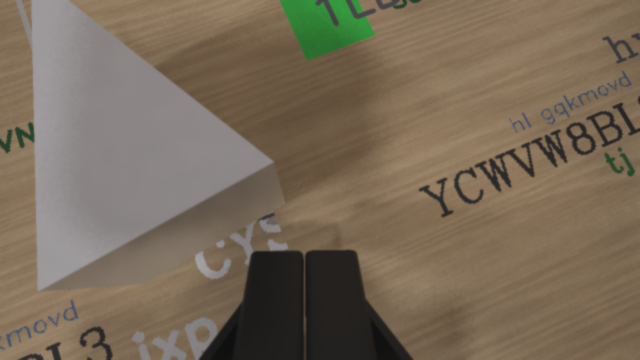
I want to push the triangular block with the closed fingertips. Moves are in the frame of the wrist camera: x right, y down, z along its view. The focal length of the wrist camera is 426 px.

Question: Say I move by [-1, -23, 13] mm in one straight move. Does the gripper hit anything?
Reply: Yes

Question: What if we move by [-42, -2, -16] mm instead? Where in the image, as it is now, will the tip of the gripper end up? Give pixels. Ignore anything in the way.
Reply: [41, 275]

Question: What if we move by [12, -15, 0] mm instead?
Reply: [363, 194]

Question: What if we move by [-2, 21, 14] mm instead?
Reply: [299, 346]

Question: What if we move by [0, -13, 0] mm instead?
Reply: [304, 201]
